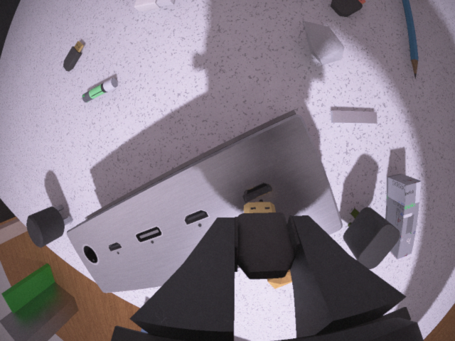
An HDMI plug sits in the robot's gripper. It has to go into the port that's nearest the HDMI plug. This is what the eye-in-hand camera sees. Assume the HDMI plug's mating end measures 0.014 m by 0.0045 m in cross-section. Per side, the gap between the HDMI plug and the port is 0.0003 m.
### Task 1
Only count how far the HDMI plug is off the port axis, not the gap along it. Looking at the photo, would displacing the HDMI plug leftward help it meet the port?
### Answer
Yes
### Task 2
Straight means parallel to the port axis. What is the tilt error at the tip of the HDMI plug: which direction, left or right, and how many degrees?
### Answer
Left, 9°
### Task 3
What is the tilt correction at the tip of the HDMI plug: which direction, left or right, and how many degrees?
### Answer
Right, 9°
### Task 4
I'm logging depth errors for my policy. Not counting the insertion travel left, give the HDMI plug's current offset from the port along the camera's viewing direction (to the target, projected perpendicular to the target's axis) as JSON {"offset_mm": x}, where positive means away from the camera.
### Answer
{"offset_mm": 3.4}
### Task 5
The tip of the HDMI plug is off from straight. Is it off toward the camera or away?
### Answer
toward
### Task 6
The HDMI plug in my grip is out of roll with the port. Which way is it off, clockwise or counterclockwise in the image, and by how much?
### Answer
Clockwise, by 27°.
